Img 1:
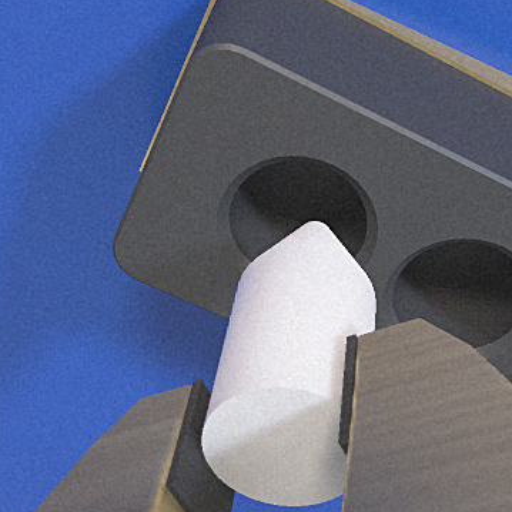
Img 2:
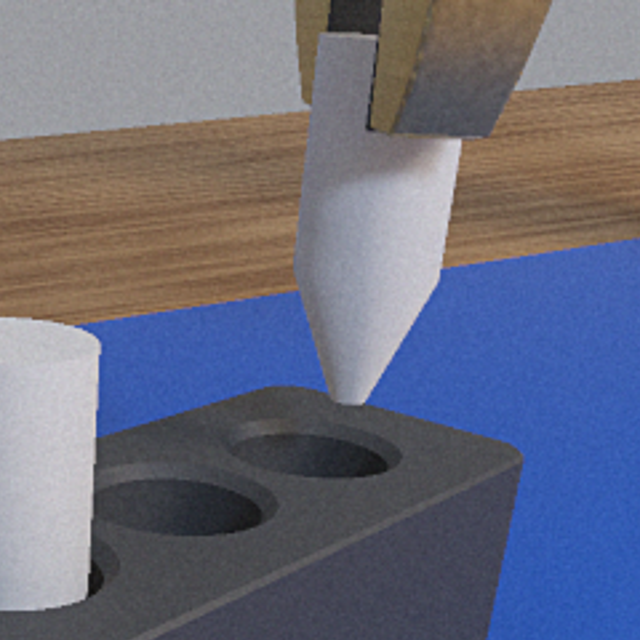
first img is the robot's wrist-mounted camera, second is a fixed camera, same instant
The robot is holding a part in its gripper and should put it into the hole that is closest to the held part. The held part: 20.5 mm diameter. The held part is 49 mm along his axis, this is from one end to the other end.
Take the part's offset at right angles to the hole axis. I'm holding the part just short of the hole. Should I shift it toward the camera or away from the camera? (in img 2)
I should shift it away from the camera.
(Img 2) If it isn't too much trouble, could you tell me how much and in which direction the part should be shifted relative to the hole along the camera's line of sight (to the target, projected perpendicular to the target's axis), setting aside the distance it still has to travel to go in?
4.3 mm away from the camera
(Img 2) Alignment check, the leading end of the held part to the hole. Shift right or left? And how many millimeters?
4.6 mm left
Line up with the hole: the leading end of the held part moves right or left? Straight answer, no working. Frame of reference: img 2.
left
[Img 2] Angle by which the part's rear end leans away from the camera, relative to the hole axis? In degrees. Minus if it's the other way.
0.0
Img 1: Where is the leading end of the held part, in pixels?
(315, 234)
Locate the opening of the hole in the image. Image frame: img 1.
(296, 229)
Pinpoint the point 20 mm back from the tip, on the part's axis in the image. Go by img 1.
(304, 308)
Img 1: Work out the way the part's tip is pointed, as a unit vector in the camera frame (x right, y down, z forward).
[0.10, -0.64, 0.76]
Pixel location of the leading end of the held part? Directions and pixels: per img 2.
(347, 399)
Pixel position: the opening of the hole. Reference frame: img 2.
(310, 446)
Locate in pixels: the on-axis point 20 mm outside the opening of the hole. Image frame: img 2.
(327, 317)
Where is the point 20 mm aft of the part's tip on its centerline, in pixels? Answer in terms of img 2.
(366, 261)
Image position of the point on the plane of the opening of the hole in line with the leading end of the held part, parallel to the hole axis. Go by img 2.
(339, 459)
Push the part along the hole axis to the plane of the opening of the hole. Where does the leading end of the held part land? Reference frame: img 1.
(319, 205)
